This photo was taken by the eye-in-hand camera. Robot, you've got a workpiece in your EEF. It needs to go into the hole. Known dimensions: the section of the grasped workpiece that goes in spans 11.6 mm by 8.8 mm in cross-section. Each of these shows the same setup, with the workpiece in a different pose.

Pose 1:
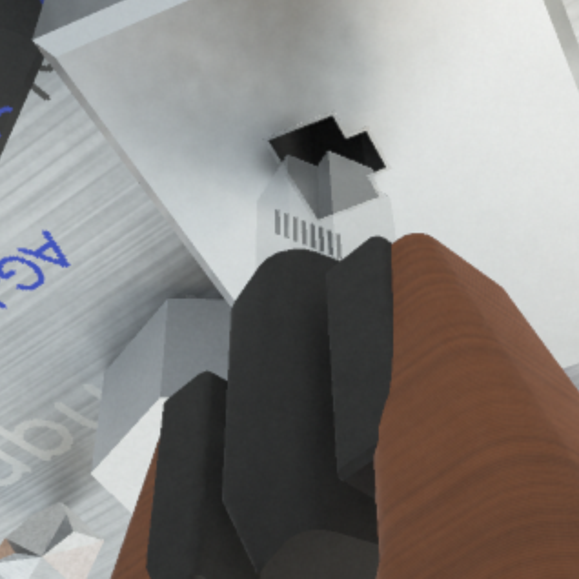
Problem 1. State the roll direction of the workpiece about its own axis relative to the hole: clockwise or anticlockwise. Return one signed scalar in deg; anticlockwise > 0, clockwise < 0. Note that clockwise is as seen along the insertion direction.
37

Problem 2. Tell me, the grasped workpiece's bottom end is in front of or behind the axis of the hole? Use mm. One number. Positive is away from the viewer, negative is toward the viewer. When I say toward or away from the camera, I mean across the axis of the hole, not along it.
2

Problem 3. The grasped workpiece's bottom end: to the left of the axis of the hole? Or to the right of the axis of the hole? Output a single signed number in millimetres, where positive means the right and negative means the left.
0

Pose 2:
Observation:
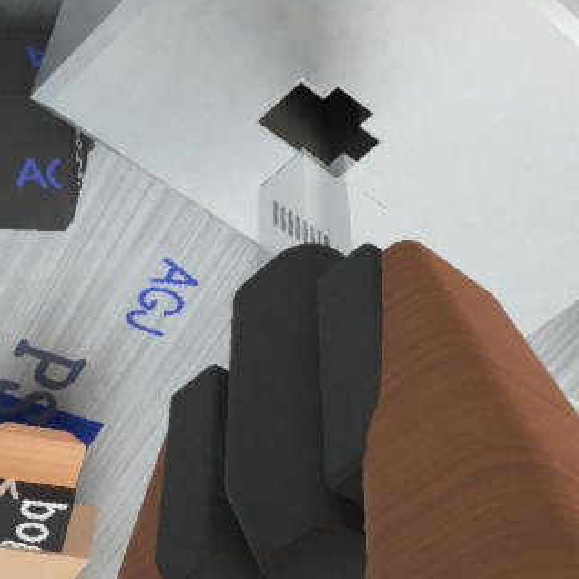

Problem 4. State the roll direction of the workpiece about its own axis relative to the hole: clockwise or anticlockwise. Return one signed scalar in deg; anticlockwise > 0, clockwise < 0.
0

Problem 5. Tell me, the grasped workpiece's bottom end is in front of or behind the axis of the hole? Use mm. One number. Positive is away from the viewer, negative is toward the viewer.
0

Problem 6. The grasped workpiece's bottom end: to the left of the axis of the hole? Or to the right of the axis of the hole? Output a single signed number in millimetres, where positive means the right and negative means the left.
0

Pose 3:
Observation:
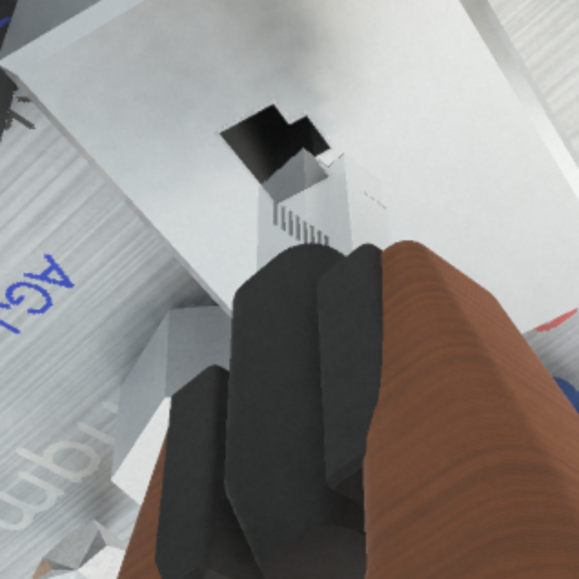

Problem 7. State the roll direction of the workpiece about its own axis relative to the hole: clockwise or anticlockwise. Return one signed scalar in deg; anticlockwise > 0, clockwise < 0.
16

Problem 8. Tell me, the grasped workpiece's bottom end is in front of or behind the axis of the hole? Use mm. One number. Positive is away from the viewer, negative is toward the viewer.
-3

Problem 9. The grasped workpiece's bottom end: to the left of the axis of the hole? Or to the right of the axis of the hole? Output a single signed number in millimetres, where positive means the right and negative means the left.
5

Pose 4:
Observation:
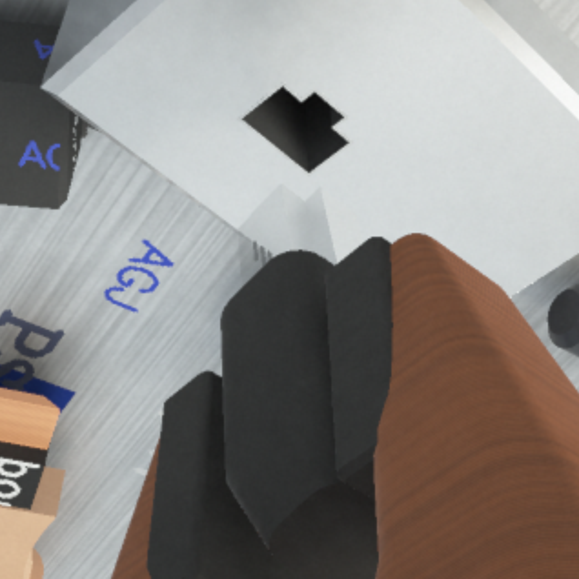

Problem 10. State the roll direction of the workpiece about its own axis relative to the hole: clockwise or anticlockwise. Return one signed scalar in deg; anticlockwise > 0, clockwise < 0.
3

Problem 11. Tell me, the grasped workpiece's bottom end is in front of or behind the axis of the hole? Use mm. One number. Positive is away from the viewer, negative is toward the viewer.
-4

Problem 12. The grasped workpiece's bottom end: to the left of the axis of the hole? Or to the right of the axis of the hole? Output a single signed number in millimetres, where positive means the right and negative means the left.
0

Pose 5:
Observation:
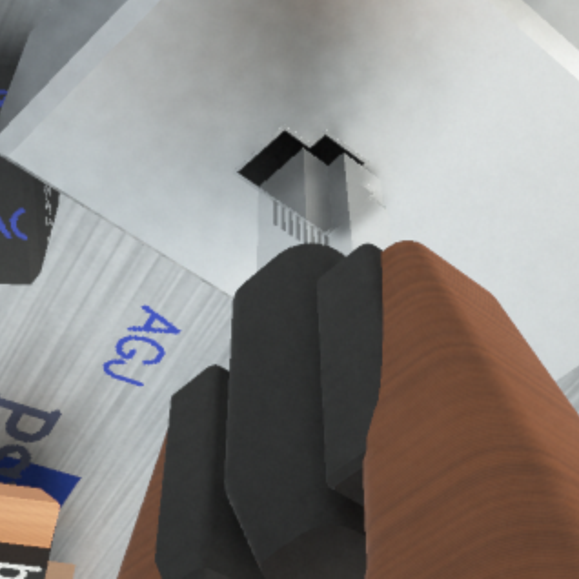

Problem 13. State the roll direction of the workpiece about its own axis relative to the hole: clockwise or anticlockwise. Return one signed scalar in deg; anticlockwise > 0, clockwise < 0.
0

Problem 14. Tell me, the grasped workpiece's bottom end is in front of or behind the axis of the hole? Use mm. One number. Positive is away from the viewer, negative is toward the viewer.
2

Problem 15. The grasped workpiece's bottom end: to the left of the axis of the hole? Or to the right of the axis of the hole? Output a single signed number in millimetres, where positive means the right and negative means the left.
2

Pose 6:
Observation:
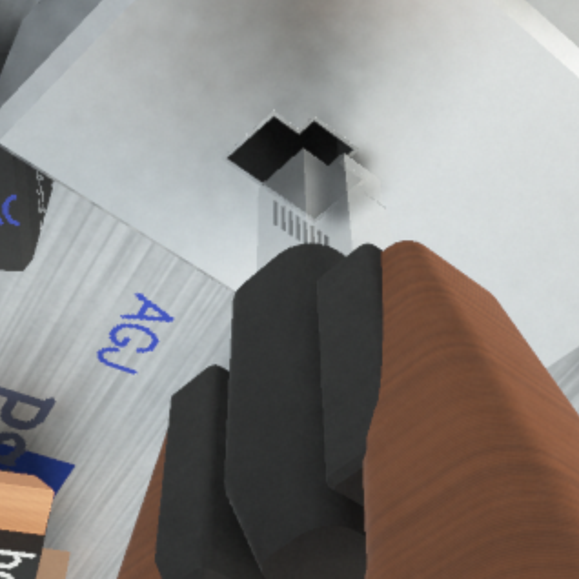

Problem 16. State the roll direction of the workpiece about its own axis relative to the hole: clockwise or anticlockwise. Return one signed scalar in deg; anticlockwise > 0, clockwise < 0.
0

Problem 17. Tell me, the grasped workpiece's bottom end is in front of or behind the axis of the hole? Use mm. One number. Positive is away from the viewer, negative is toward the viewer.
3

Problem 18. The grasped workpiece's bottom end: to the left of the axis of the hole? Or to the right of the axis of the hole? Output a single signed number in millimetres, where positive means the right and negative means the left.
3

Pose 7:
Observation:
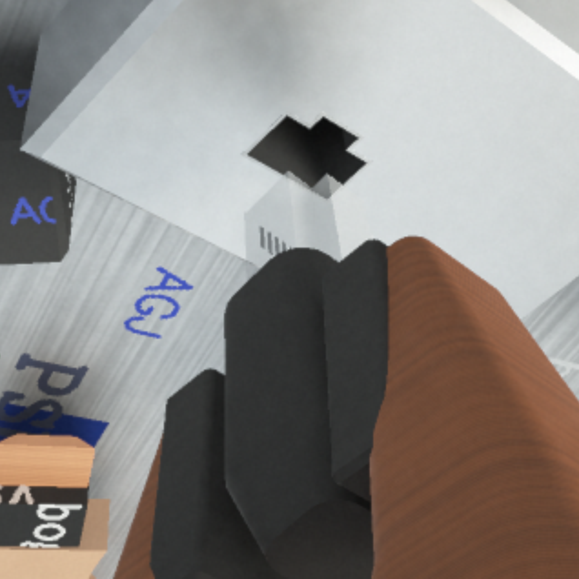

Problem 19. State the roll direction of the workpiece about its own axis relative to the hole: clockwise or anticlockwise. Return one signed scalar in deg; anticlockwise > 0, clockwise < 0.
-2

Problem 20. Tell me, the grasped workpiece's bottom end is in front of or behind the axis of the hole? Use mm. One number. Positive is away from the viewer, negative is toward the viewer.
-2

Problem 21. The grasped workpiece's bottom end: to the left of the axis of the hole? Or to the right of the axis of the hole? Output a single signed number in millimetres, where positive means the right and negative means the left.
-1

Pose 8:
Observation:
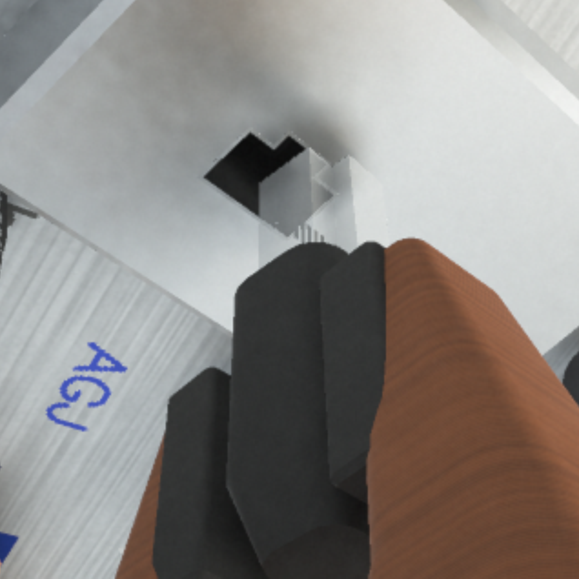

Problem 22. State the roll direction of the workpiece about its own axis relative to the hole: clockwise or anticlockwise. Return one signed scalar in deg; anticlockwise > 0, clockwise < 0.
-3

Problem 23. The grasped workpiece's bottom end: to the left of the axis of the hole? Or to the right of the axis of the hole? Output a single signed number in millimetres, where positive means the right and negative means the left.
5
